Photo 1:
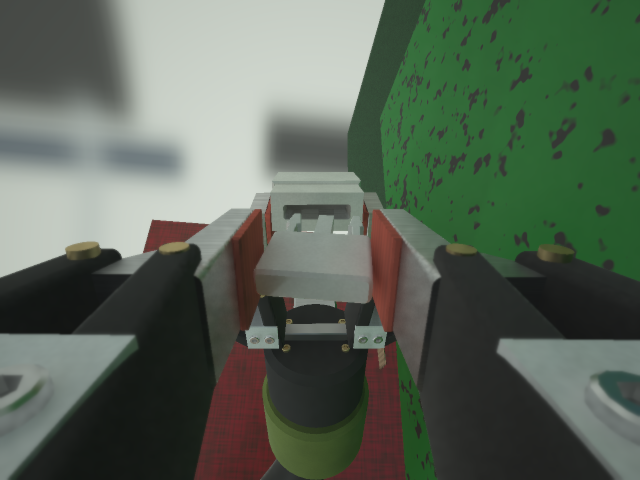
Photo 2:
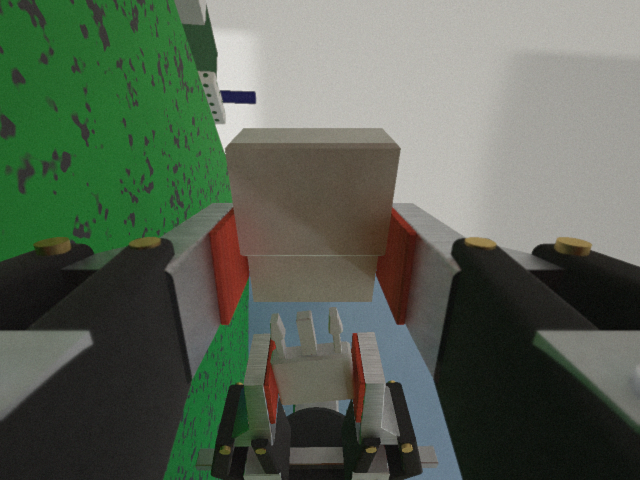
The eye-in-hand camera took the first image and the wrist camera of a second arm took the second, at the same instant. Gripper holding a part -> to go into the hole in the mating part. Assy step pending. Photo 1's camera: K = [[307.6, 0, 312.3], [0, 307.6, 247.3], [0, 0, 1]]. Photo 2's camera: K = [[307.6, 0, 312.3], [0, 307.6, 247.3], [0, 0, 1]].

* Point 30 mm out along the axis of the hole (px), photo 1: (318, 237)
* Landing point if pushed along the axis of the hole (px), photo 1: (325, 212)
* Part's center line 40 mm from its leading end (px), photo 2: (318, 394)
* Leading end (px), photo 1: (326, 221)
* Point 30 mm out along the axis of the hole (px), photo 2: (312, 346)
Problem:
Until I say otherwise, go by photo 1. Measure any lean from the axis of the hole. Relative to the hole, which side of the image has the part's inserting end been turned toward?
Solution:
Right
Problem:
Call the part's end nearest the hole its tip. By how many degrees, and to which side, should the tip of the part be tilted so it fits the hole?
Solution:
9° to the left
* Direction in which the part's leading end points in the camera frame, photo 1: [0.14, -0.49, 0.86]
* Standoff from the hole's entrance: 13.1 mm
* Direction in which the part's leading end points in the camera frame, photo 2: [-0.14, -0.90, -0.40]
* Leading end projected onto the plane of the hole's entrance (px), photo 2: (302, 285)
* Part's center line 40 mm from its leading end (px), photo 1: (311, 288)
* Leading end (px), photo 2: (303, 314)
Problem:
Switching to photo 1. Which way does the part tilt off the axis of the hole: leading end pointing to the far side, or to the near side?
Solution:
Near side
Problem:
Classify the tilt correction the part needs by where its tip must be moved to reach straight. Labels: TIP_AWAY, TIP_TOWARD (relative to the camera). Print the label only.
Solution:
TIP_AWAY
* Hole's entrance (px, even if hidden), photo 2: (312, 285)
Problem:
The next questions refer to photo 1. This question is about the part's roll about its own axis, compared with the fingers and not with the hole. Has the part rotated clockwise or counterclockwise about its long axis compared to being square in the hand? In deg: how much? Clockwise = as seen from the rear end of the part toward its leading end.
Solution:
Counterclockwise, 1 degree
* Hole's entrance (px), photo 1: (317, 212)
